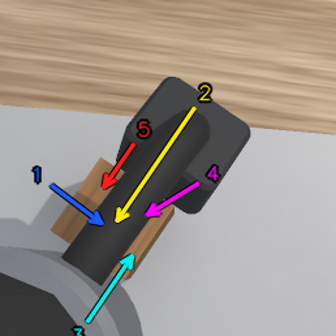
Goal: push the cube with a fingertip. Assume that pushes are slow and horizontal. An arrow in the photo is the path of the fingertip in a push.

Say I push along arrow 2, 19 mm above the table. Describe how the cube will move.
It slides along with almost no turn.

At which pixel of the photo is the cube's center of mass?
(116, 221)

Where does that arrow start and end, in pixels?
From (194, 108) to (117, 220)
